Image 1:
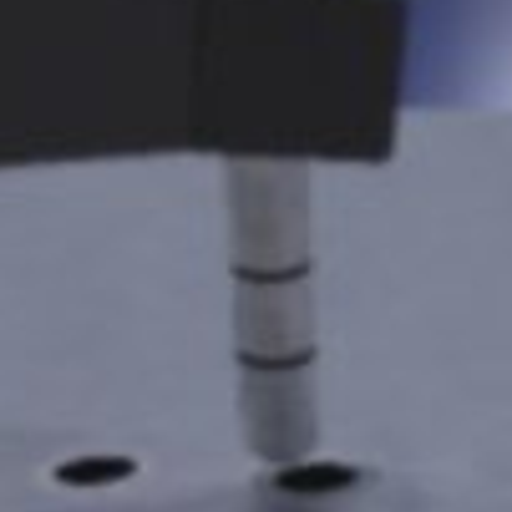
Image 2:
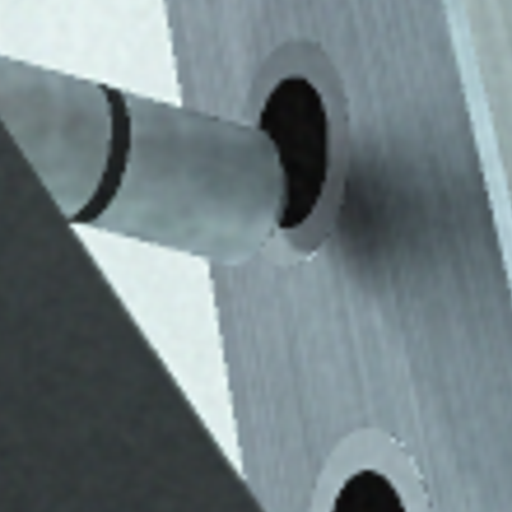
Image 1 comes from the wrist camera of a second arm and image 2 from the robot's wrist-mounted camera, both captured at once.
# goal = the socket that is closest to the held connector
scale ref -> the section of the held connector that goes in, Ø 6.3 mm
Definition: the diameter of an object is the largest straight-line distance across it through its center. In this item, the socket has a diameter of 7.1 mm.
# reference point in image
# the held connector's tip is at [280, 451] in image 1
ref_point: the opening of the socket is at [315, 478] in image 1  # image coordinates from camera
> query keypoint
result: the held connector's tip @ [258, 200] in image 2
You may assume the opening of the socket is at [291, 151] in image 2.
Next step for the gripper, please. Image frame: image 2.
Tilt the held connector's back end 7° down in the image and 4° away from the camera, pivoting on its tip. Move the held connector 2.4 mm up in the image and 1.4 mm away from the camera. Then slide it straight in.
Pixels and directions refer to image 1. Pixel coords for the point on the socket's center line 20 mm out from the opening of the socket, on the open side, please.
[297, 241]
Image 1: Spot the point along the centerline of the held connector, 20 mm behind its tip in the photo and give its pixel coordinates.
[269, 224]
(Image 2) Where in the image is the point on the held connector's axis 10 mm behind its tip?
[73, 148]
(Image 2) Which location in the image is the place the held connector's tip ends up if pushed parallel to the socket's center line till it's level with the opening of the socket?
[302, 206]
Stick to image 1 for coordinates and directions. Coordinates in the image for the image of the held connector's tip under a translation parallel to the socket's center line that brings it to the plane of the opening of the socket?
[282, 477]
